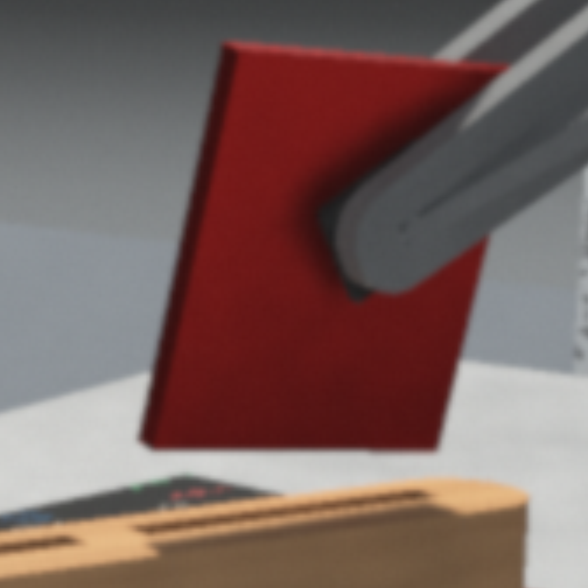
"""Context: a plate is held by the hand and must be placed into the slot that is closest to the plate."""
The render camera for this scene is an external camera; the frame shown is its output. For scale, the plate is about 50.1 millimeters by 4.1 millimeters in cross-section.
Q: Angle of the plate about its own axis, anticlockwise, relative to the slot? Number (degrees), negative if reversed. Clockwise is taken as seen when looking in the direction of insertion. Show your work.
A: Across its bottom, its midline runs from (144, 447) to (429, 448)
Matched to the slot, that would run from (146, 448) to (427, 446)
So it's rolled about 1° clockwise
Answer: -1
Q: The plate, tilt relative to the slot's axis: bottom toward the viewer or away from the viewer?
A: away
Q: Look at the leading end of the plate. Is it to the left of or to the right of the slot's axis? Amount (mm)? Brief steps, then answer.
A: Bottom at (291, 447), slot at (286, 511)
Gap along the axis ≈ 9.7 mm
Pushed straight in, it lands at (288, 515)
Its miss has a component of 2.3 px to the right
Scale that way ≈ 7.12 px/mm
Offset = 2.3 / 7.12 = 0.3 mm
Answer: right, 0.3 mm
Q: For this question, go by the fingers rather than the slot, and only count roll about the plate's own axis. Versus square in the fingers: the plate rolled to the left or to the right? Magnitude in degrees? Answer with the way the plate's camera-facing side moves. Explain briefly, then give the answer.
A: Across its bottom, its midline runs from (144, 447) to (429, 448)
Square in the fingers, that would run from (146, 448) to (427, 447)
So it's rolled about 1° to the left
Answer: left, 1 deg
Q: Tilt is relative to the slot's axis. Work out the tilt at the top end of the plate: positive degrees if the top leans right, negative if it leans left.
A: +10°
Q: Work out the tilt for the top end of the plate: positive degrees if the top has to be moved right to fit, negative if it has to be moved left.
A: -10°
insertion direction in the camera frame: [-0.03, 0.98, 0.22]
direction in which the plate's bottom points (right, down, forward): [-0.20, 0.93, 0.30]
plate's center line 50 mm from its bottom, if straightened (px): (305, 89)
